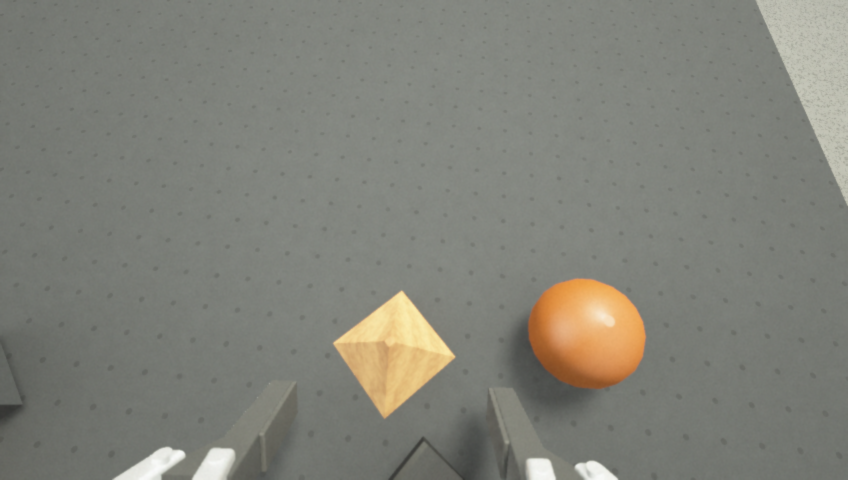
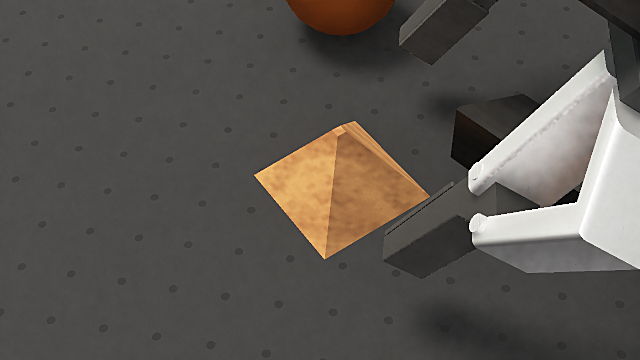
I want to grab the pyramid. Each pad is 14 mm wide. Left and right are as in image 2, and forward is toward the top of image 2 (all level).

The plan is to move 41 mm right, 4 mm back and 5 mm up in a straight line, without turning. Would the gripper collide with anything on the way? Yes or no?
No
